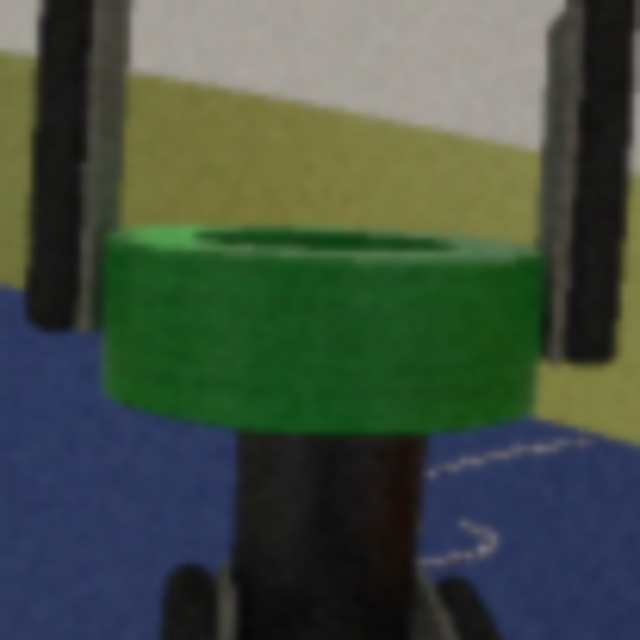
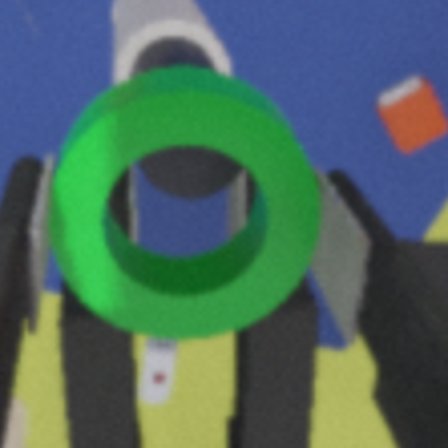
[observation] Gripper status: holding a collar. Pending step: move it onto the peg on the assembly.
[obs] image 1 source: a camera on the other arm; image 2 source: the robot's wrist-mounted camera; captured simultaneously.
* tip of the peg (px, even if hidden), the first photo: (334, 411)
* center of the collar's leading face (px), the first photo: (319, 391)
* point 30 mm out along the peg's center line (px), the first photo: (350, 148)
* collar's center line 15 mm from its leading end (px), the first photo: (324, 254)
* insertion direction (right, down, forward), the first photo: [-0.05, 0.98, 0.18]
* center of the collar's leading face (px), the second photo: (181, 187)
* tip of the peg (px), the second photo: (192, 145)
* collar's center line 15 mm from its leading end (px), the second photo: (185, 219)
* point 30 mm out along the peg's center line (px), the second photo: (208, 198)
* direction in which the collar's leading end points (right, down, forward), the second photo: [0.01, -0.26, 0.97]
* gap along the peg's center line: 3 mm
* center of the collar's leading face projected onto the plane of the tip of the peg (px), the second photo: (180, 182)
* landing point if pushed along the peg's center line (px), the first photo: (317, 419)
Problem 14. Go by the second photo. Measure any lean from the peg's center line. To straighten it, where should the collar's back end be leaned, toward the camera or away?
It should be leaned toward the camera.
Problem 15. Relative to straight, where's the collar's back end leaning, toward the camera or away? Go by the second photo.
It's leaning away from the camera.
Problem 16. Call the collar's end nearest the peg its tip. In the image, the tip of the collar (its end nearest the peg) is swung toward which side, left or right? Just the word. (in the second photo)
right
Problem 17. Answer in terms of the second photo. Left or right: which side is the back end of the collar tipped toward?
Left
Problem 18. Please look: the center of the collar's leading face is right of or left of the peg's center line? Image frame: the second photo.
left
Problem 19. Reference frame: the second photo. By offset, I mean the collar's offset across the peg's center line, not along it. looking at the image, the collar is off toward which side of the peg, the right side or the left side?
the left side
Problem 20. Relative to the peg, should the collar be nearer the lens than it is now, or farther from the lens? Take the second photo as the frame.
Nearer
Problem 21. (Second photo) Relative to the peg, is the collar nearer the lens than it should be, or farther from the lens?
Farther
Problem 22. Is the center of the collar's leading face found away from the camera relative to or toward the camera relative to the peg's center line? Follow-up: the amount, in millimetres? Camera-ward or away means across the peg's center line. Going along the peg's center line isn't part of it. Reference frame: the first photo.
toward, 8 mm
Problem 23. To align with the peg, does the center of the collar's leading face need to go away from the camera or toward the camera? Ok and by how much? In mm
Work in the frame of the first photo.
away, 8 mm
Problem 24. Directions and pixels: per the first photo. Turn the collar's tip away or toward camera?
toward
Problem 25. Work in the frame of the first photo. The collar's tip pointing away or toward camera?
away
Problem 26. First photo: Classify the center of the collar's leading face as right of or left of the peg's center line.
left
